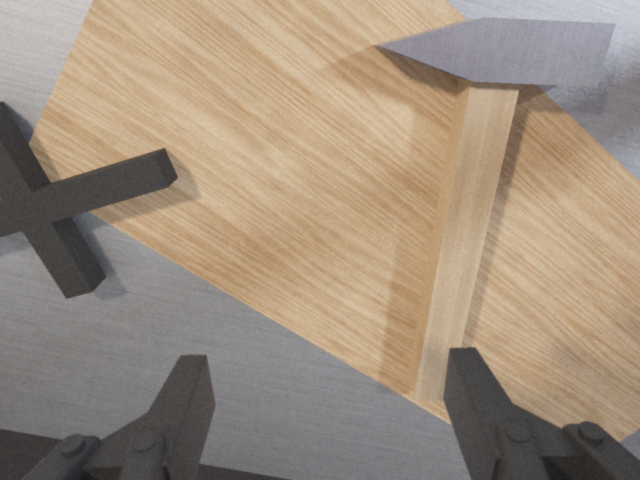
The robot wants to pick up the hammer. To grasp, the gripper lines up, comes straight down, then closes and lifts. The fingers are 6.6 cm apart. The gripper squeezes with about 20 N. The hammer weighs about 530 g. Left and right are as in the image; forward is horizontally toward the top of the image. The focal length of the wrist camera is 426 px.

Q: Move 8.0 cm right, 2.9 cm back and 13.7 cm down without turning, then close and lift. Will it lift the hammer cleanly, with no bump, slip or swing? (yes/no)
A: no

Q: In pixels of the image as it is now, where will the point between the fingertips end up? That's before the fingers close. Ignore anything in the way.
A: (455, 251)

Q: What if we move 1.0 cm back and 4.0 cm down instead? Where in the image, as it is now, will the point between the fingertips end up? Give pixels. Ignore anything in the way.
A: (325, 321)

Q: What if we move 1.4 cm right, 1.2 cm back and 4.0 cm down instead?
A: (363, 325)

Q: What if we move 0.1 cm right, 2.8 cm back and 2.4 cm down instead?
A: (327, 390)

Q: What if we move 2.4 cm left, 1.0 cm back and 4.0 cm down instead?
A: (262, 322)
